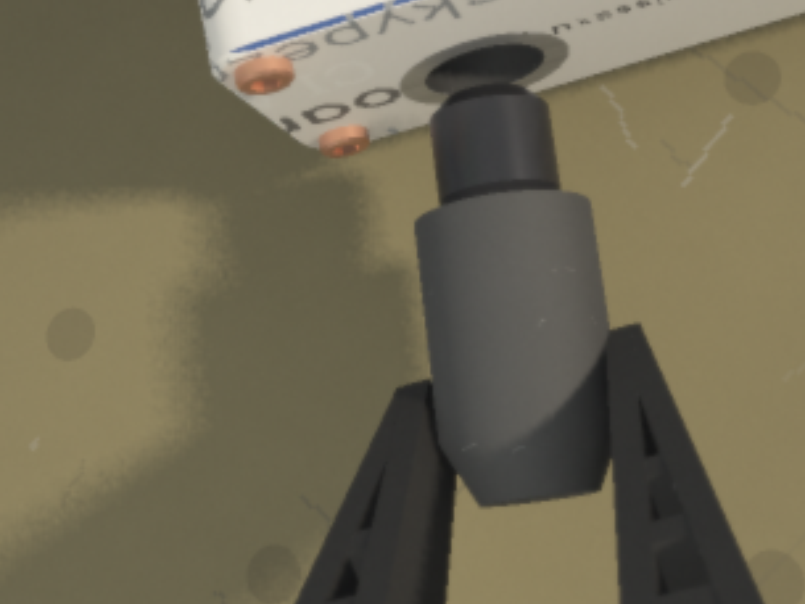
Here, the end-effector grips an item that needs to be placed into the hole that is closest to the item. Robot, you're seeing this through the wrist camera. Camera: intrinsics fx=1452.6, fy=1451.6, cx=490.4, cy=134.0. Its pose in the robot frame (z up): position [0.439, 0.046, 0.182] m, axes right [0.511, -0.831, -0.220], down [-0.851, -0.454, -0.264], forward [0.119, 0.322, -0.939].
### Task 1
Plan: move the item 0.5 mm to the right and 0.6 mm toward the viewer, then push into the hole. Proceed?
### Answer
No. Tilt the item's rear end 6° to the right, pivoting on its tip. Then make that move, and push it straight in.
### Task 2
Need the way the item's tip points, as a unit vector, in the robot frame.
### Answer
[0.78, 0.63, 0.01]
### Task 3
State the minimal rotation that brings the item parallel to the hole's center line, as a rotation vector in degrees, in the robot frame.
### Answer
[0, 0, 6]
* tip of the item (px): (486, 98)
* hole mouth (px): (484, 69)
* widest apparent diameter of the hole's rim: 122 px
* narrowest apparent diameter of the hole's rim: 43 px
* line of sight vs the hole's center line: 69°
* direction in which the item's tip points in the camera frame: [-0.13, -0.95, 0.29]
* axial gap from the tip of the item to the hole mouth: 3.2 mm
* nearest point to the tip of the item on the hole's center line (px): (491, 95)
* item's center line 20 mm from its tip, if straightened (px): (527, 262)
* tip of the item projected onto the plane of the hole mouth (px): (480, 72)
